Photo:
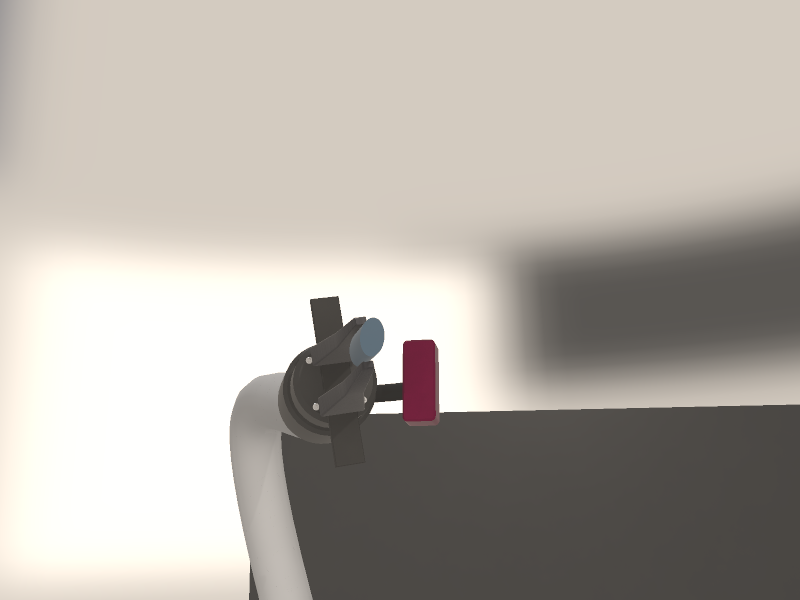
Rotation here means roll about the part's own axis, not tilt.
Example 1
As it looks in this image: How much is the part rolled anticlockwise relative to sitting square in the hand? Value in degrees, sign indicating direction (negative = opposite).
-15
